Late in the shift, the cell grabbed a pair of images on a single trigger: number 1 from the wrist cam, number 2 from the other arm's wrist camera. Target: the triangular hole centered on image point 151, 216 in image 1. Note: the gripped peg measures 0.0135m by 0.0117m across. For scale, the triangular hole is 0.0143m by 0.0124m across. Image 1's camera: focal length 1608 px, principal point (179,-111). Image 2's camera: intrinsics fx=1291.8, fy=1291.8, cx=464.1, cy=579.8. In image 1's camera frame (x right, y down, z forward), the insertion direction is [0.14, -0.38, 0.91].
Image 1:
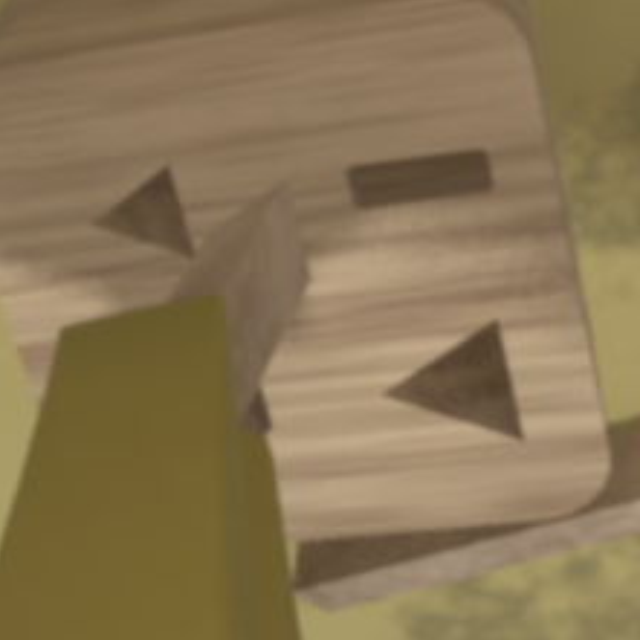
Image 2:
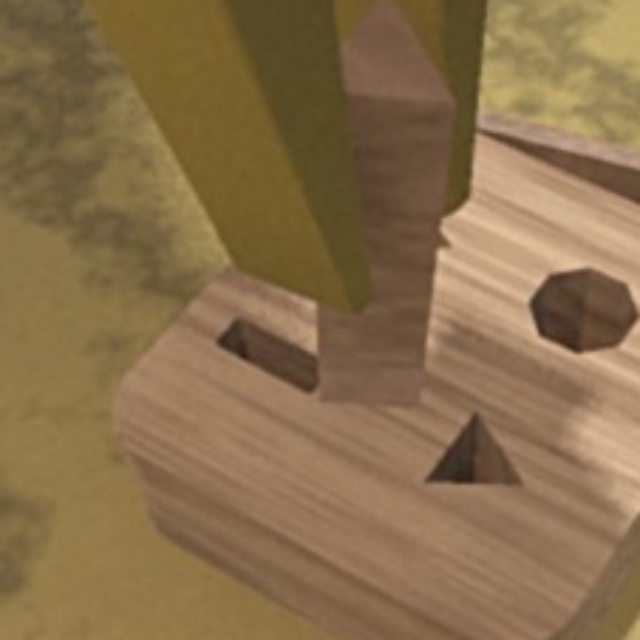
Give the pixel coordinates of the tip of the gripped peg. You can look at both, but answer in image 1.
(269,229)

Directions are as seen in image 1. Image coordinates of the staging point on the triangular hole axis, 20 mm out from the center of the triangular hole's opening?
(124,313)

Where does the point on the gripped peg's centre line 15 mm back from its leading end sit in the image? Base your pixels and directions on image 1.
(232,293)

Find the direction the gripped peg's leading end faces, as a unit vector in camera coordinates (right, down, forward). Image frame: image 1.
[0.32, -0.29, 0.90]

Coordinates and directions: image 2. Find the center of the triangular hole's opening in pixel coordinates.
(474,459)

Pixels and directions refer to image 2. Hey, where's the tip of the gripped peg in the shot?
(371,379)

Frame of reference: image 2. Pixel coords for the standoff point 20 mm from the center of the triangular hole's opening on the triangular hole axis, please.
(477,371)

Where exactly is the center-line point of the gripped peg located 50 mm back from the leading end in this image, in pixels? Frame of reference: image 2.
(379,158)

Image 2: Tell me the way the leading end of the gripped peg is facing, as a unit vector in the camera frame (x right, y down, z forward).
[-0.08, 0.30, 0.95]

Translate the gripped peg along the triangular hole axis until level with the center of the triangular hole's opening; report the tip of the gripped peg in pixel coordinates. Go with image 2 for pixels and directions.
(374,411)

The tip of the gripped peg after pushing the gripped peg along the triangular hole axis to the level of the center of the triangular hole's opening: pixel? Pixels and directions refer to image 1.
(275,194)

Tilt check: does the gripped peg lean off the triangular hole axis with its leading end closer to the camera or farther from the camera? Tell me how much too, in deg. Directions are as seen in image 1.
farther, 2.3°

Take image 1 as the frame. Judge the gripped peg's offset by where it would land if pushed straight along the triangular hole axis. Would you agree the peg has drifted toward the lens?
Yes

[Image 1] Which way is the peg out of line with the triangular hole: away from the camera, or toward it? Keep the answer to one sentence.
It is out of line toward the camera.

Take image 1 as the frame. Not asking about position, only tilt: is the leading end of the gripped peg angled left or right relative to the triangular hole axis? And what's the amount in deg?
right, 11.2°
